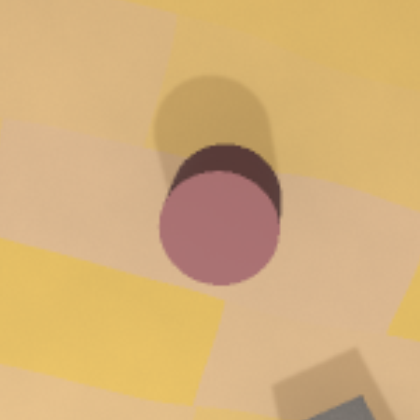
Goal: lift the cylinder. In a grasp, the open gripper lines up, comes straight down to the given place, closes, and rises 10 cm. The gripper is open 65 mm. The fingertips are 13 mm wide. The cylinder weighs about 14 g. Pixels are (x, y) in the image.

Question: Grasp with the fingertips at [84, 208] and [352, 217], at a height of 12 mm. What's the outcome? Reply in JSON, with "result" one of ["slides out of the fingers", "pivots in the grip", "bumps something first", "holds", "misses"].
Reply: {"result": "holds"}
